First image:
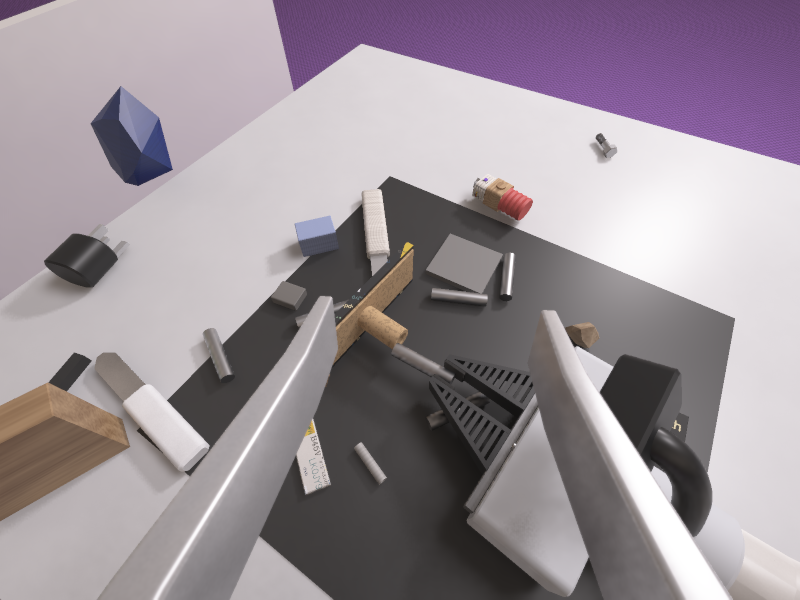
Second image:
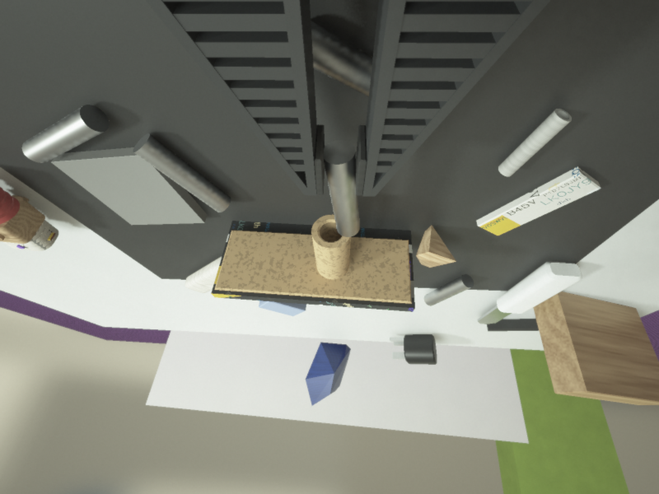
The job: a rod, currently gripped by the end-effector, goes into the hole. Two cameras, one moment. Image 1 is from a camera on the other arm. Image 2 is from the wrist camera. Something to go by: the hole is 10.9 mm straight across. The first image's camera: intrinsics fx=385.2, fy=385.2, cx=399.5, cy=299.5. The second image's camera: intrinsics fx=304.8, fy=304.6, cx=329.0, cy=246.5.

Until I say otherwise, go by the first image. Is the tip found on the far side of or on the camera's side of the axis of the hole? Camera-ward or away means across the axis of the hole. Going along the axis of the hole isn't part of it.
camera's side
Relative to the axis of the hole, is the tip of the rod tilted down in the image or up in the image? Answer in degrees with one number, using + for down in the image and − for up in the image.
6
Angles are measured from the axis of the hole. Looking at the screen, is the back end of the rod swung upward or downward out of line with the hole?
upward
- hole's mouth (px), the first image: (400, 340)
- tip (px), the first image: (395, 349)
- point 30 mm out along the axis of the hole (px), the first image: (434, 362)
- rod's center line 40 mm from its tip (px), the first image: (444, 375)
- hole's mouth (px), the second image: (331, 230)
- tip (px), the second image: (348, 226)
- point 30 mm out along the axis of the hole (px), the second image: (329, 186)
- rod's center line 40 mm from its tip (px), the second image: (340, 165)
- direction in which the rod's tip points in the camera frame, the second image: [0.12, 0.46, 0.88]
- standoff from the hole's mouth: 0.7 mm
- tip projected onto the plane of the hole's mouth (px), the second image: (348, 227)
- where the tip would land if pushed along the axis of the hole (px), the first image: (394, 348)
